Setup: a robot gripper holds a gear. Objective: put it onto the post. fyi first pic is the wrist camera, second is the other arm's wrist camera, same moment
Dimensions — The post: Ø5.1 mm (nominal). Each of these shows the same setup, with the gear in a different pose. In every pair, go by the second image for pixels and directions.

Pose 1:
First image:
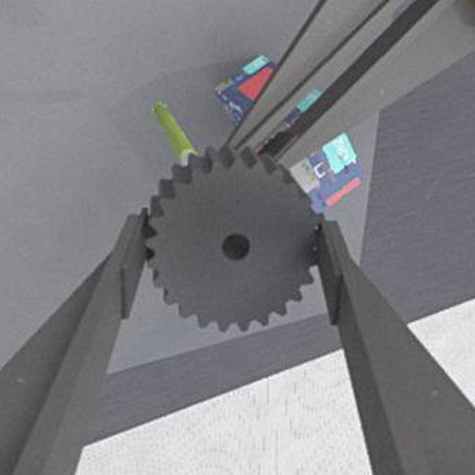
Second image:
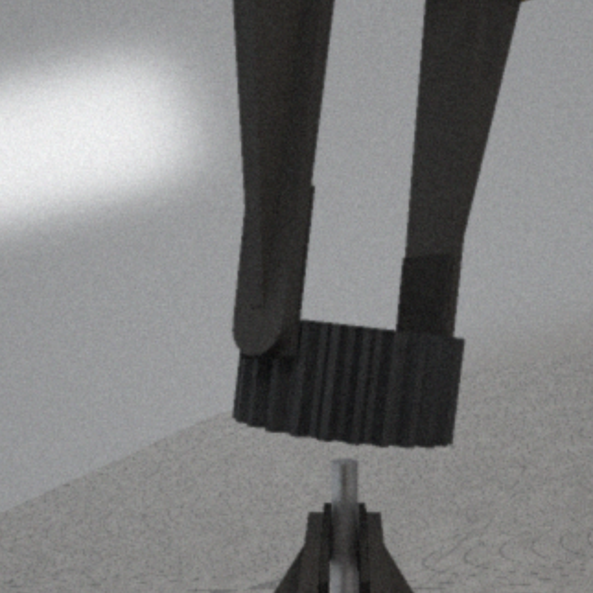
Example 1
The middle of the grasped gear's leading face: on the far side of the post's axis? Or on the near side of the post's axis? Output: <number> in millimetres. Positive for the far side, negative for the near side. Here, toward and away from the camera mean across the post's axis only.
0.1
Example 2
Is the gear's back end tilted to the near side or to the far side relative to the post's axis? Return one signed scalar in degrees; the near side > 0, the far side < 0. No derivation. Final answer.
-2
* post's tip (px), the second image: (344, 461)

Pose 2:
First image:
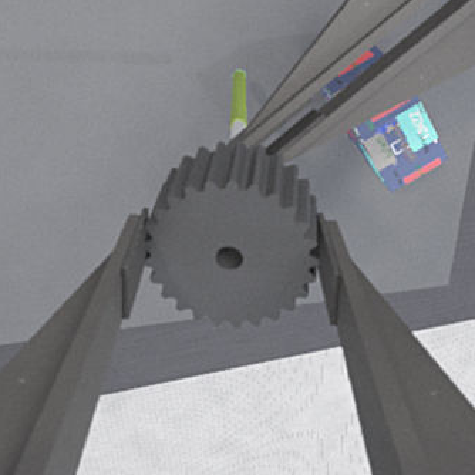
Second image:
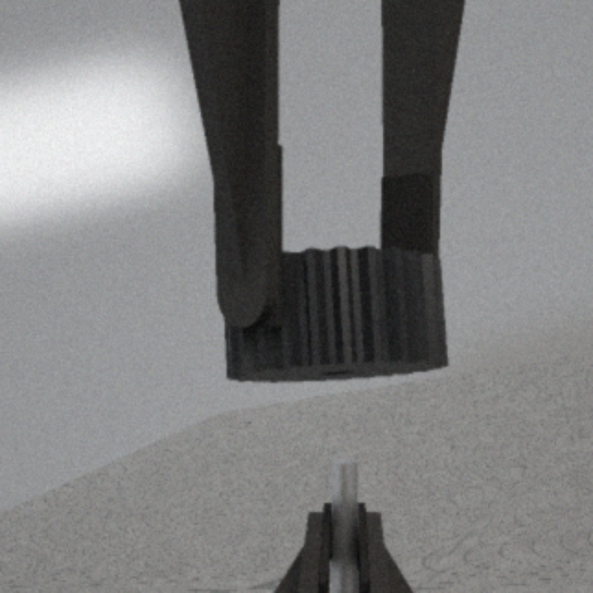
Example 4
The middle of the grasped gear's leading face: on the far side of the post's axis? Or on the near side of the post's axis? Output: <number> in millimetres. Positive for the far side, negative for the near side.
0.7
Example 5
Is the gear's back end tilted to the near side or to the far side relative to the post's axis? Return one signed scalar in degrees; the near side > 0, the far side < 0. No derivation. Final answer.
-10
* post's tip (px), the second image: (344, 461)

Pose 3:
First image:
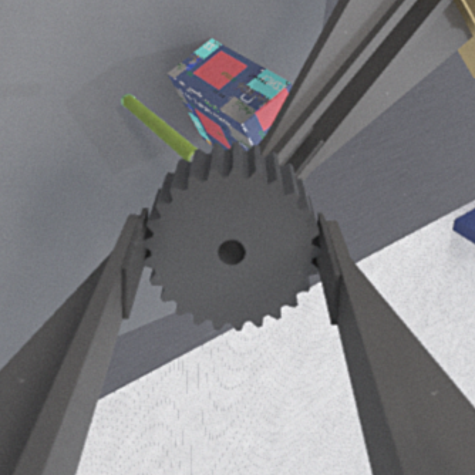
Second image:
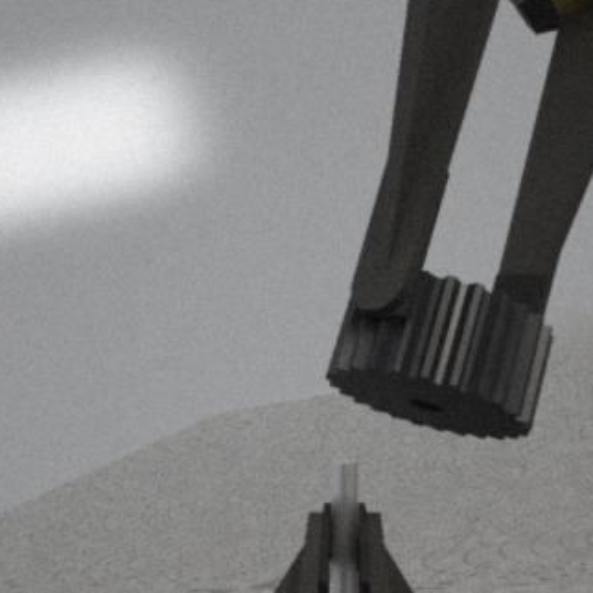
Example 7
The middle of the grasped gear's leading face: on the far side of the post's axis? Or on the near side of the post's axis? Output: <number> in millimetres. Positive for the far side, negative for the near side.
7.9
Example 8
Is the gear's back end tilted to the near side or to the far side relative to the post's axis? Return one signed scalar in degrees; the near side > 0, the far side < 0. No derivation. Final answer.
-21
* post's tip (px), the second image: (344, 461)

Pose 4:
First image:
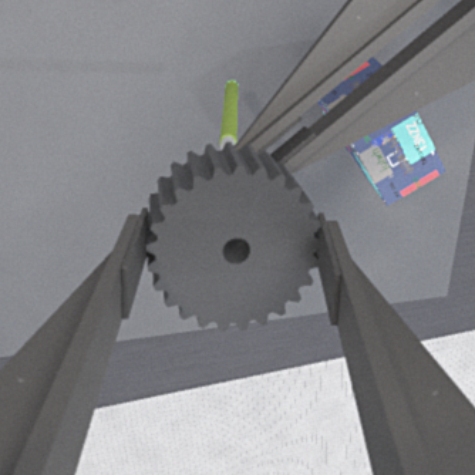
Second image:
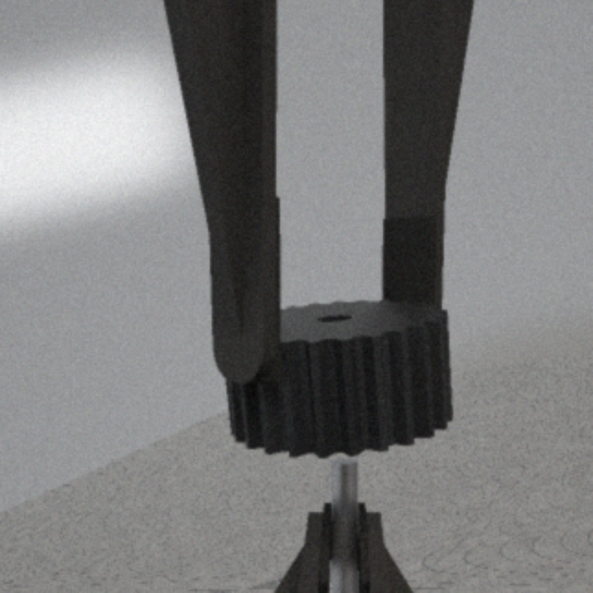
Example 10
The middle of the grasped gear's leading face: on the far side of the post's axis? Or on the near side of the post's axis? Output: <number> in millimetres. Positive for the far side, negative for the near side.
-0.4
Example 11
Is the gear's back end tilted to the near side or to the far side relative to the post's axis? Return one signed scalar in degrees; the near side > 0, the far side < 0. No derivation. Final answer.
8
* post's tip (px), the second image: (344, 461)
